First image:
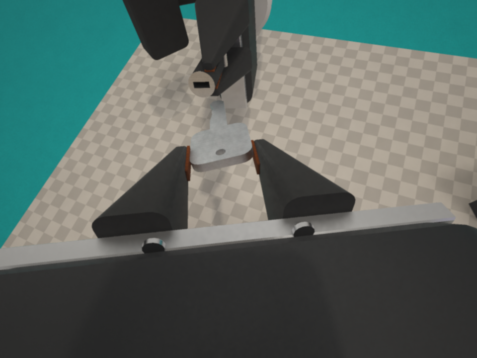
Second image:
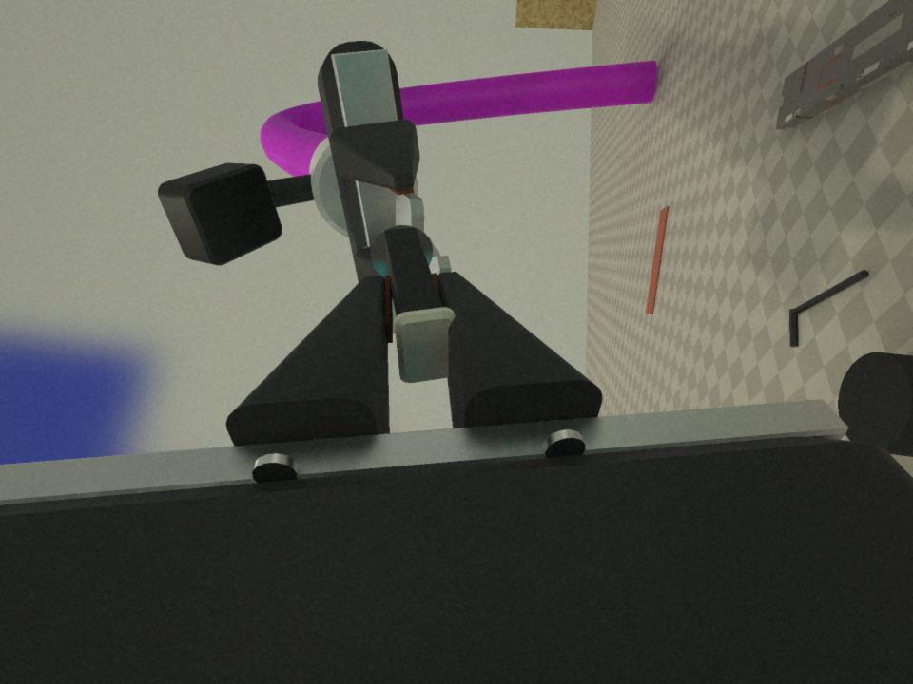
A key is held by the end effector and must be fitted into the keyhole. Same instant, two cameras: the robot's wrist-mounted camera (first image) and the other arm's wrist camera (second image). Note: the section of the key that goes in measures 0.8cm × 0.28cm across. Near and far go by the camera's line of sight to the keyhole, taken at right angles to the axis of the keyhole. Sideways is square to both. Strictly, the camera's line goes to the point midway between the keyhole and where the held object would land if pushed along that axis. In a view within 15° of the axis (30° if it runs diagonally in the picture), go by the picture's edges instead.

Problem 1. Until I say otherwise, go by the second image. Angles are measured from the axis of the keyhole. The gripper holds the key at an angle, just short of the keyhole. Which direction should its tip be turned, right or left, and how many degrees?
Left, 8 degrees
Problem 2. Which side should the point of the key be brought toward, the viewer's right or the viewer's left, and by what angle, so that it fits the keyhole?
The viewer's left, 8°
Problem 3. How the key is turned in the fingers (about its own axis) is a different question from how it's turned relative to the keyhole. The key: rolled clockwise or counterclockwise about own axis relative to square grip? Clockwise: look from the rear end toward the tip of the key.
counterclockwise
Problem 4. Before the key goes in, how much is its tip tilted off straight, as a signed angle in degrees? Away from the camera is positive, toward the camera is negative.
-13°
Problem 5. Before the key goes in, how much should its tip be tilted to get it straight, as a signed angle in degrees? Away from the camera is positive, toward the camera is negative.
+13°
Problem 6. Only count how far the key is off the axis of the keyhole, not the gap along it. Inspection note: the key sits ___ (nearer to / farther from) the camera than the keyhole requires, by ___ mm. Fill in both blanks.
Farther from, 8.8 mm
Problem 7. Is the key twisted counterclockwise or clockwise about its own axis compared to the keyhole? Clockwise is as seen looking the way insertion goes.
counterclockwise
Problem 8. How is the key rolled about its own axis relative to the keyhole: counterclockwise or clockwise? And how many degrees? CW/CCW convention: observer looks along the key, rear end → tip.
counterclockwise, 7°
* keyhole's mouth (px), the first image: [201, 84]
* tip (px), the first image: [216, 103]
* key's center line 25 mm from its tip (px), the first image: [218, 125]
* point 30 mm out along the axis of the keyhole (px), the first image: [185, 116]
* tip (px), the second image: [445, 273]
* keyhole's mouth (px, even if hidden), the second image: [402, 254]
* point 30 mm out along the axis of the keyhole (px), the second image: [387, 199]
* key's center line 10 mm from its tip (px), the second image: [434, 262]
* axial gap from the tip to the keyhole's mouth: 0.7 mm
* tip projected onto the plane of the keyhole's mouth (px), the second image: [445, 274]
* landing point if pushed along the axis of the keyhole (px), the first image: [216, 102]
